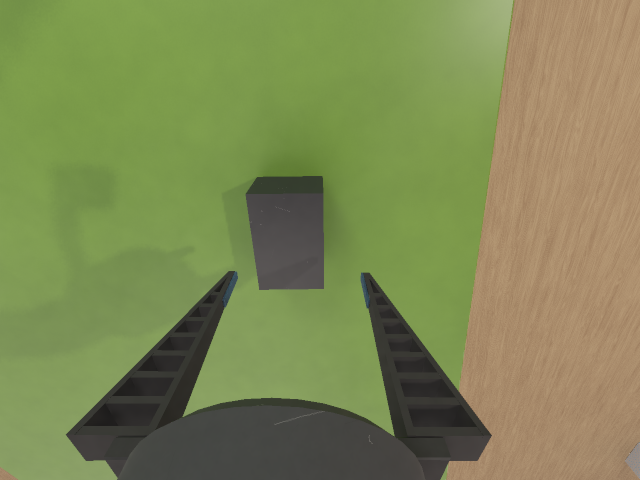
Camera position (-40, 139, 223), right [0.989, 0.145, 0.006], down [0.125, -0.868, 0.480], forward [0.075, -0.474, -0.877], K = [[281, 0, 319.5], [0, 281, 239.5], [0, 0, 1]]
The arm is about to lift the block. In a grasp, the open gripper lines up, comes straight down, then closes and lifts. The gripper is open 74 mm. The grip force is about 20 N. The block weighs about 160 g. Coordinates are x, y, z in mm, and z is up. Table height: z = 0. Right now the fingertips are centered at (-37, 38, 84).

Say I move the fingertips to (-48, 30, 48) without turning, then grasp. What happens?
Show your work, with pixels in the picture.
Open fingertips: (235, 252) and (337, 253)
Their height above the table: 48 mm
Way in: clear.
Between the pads: nothing. They close 7 mm short of it.
Answer: The fingers miss it, and close on air.

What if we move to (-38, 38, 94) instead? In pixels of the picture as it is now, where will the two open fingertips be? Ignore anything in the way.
(230, 285) and (360, 286)

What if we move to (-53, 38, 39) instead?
(230, 236) and (331, 237)
